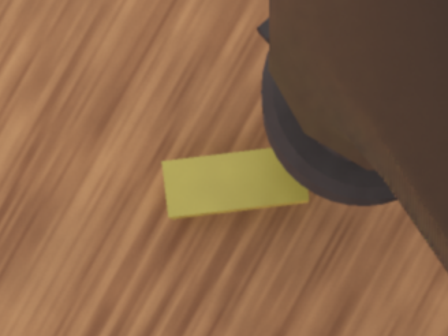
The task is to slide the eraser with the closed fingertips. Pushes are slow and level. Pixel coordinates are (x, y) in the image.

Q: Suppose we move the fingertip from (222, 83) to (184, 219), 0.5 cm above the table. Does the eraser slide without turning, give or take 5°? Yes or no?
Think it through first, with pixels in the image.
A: In the image, it goes mostly down.
The center of mass is at (236, 182).
The push's line passes left of the center of mass.
Pushing down, left of the center of mass, turns it counterclockwise.
Answer: No
